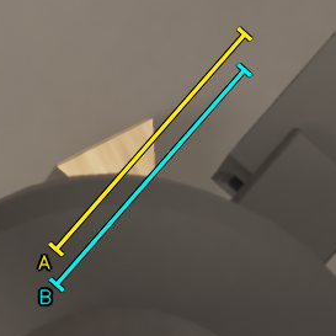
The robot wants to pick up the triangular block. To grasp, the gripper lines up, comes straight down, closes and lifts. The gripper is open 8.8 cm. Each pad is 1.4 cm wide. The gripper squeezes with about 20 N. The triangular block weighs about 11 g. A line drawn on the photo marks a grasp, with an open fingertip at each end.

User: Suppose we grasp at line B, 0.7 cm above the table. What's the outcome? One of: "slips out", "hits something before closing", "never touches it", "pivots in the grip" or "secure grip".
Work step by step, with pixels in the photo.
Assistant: Open fingertips: (56, 284) and (244, 70)
Way in: clear.
The fingers overlap it by 2.9 cm from their tips.
Width at the pads: 2.2 cm
Once gripped, the pads press on it about 25° from head-on.
Weight: about 11 g
Center of mass: (119, 176), 0.8 cm horizontally from the middle of where it's gripped
The pads can hold that.
Answer: secure grip
